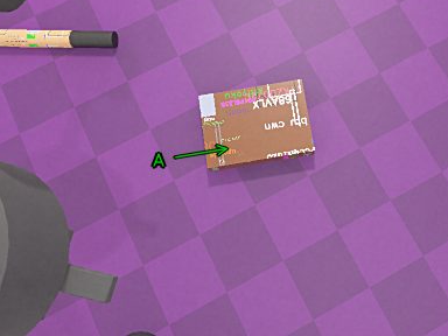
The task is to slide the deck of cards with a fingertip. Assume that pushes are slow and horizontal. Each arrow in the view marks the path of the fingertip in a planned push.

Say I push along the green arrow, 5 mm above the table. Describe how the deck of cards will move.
It slides, and turns counterclockwise by about 10° (seen from above).
